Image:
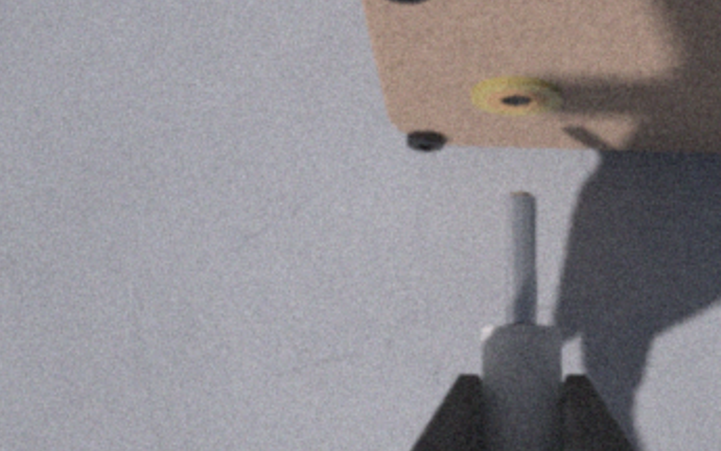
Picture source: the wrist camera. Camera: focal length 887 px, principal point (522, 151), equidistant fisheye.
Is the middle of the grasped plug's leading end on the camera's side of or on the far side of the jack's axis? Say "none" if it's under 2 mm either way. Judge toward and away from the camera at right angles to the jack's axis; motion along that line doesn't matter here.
none
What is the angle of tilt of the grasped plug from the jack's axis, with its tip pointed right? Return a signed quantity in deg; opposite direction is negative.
-1
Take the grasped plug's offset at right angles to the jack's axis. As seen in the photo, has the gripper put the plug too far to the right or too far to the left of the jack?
It has put it too far to the right.
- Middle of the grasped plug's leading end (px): (520, 194)
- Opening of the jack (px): (516, 100)
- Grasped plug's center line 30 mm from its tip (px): (522, 421)
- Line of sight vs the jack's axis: 70°
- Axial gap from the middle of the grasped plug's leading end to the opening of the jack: 13.1 mm
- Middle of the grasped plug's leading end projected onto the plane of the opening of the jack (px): (521, 101)
